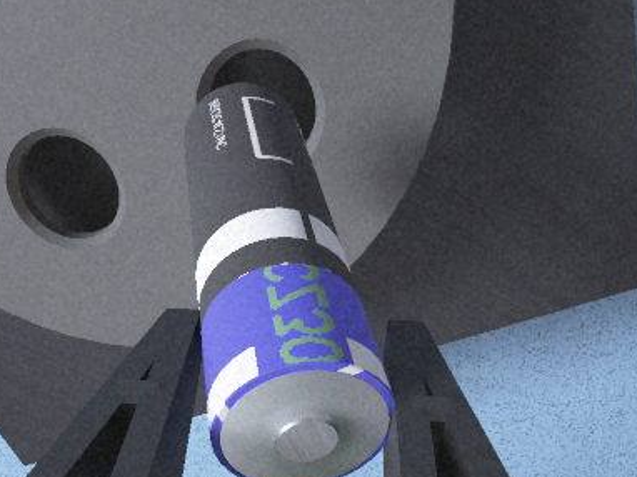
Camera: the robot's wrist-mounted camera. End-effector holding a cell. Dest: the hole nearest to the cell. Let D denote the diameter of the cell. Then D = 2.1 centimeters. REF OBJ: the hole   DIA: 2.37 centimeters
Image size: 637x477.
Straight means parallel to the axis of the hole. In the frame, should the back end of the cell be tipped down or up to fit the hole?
up

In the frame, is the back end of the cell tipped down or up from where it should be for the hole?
down

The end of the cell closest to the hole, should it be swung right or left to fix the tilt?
It should be swung right.

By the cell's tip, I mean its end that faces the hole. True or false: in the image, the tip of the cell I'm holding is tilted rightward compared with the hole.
False
